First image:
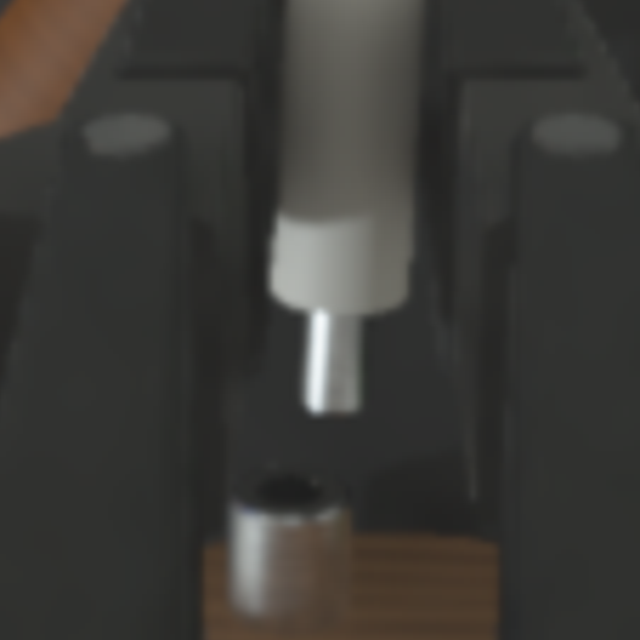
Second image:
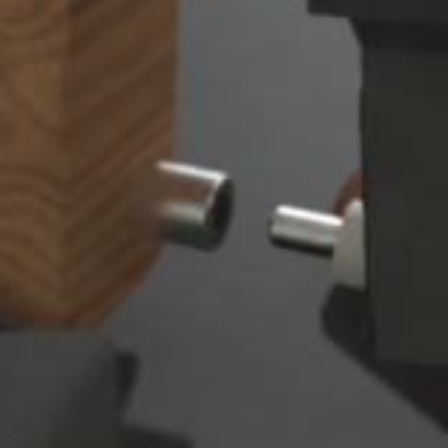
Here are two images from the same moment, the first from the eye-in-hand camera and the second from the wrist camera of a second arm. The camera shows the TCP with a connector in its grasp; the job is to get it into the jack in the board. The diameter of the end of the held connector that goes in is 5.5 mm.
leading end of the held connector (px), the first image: (332, 406)
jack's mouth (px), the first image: (290, 491)
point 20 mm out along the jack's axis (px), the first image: (291, 281)
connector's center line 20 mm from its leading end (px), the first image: (345, 186)
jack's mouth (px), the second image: (220, 213)
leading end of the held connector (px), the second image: (273, 226)
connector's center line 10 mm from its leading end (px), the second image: (341, 240)
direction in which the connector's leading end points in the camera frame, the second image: [-0.94, -0.20, 0.27]
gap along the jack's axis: 9.1 mm
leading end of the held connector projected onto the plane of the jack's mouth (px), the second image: (211, 213)
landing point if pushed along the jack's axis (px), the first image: (330, 500)
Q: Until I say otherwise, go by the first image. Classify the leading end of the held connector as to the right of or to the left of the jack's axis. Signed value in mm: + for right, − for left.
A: 3.6
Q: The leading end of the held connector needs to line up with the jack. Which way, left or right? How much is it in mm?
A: 3.6 mm left
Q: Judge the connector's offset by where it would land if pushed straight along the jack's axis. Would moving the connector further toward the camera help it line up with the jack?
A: No
